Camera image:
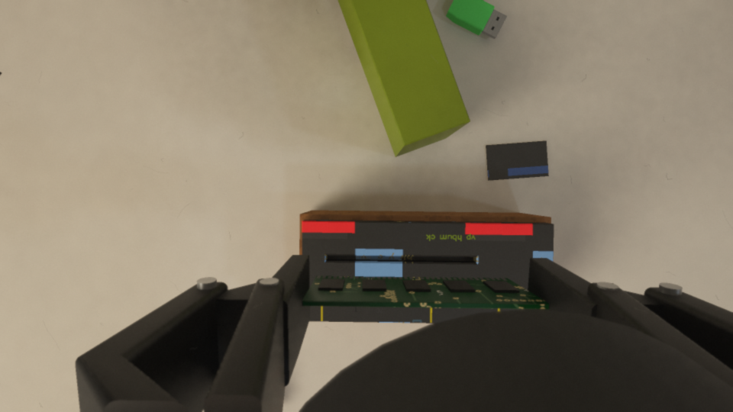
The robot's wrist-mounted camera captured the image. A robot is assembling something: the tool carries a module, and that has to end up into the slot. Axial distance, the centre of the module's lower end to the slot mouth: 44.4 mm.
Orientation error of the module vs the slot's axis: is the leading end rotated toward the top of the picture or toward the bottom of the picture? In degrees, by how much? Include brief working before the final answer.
Leading end at (411, 279)
30 mm back along its center line: (423, 300)
If it were straight, that would be at (422, 300)
The difference has a component of 0.0 px toward the bottom of the picture
At about 3.31 px/mm, that's 0.0 / 3.31 = 0.0 mm
Its tail end leans asin(0.0 / 30) = 0° that way
Final answer: 0°

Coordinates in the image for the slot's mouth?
(401, 259)

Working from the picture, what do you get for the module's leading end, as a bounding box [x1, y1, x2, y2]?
[320, 275, 503, 282]

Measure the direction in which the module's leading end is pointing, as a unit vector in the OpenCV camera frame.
[0.00, -0.02, 1.00]

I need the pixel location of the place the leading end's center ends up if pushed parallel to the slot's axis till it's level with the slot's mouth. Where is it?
(402, 259)
